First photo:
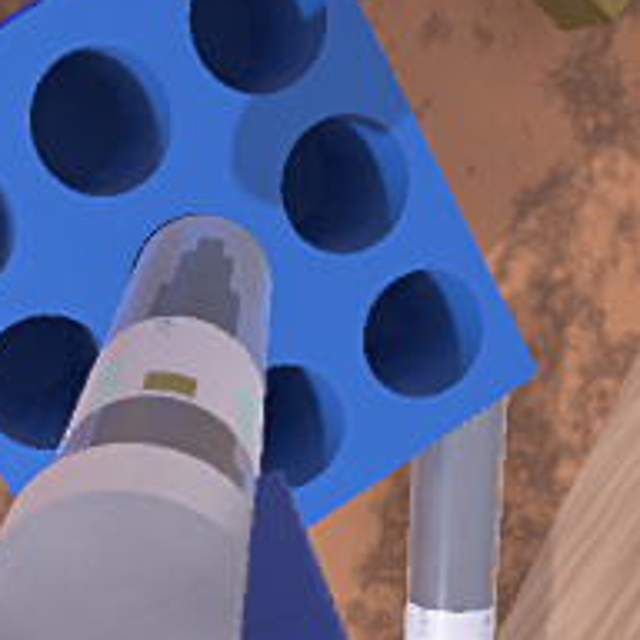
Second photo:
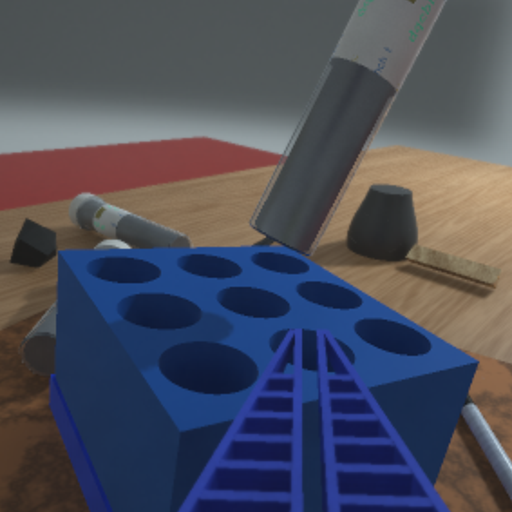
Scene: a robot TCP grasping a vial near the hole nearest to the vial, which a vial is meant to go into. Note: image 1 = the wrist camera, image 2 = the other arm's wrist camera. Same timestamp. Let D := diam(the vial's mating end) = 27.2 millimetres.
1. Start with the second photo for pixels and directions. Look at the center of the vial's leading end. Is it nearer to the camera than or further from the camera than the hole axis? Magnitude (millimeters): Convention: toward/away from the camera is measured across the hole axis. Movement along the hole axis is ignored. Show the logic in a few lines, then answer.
The second photo: leading end at [279, 240], hole at [253, 301]
The first photo: leading end at [203, 281], hole at [197, 283]
Let g be the gap along the axis, d the offset away from the second photo's camera, and s the offset to the right in the second photo
s ≈ 5.9 mm
In the second photo it looks 24.3 mm out along the axis: 0.92 g + 0.39 d - 0.01 s = 24.3
In the first photo it looks -0.9 mm across the axis (down is positive): 0.93 d + 0.38 s = -0.9
Solving: g = 27.9 mm, d = -3.4 mm
So: 3.4 mm nearer
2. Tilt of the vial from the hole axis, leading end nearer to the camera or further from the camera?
Nearer
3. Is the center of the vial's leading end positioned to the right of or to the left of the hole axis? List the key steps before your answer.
Leading end at [279, 240], hole at [253, 301]
Gap along the axis ≈ 27.8 mm
Pushed straight in, it lands at [267, 307]
Its miss has a component of 14.6 px to the right
Scale that way ≈ 2.49 px/mm
Offset = 14.6 / 2.49 = 5.9 mm
So: Right
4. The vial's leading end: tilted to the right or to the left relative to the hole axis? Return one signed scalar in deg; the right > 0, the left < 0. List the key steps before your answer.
Leading end at [279, 240]
50 mm back along its center line: [342, 118]
If it were straight, that would be at [305, 102]
The difference has a component of 40.5 px to the right
At about 2.81 px/mm, that's 40.5 / 2.81 = 14.4 mm
Its back end leans asin(14.4 / 50) = 17° that way, so its leading end points to the left
So: -17
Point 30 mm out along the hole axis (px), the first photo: [233, 301]
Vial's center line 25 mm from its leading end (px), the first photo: [194, 320]
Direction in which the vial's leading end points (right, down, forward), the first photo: [0.07, -0.46, 0.88]
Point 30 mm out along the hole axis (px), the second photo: [265, 230]
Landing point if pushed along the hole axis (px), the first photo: [172, 267]
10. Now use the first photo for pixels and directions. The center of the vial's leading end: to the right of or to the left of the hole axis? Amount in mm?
5.6 mm left
